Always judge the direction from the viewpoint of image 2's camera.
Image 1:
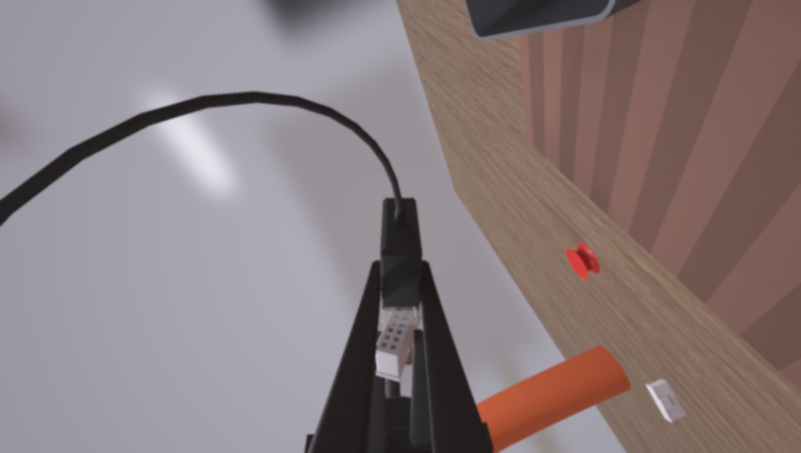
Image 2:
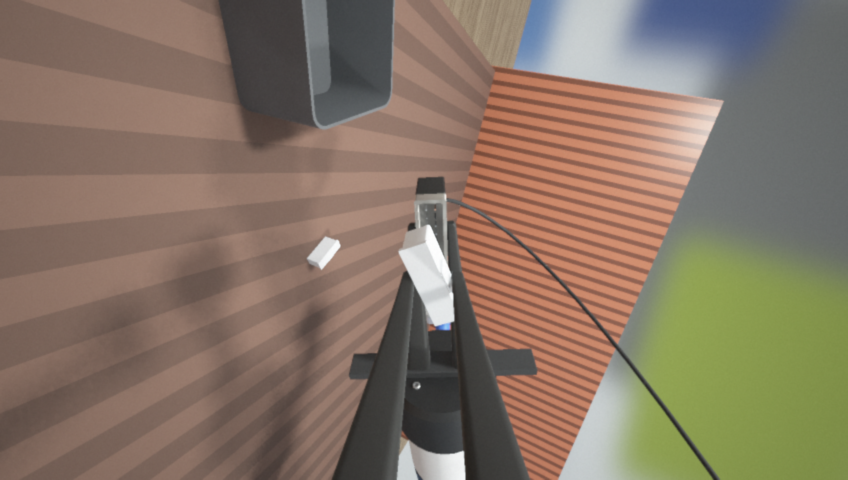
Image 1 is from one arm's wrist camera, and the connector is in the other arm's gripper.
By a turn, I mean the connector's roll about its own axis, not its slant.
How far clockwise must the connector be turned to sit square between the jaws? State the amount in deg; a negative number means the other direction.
+22

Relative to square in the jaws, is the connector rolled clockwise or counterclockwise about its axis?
Counterclockwise
